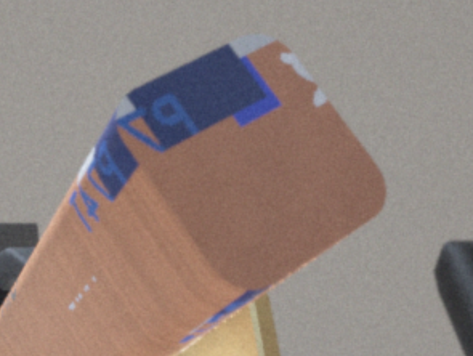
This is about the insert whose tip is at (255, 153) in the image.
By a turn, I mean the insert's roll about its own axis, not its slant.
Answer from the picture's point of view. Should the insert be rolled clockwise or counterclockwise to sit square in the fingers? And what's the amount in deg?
27.7° clockwise
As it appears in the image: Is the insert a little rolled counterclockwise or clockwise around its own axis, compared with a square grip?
counterclockwise
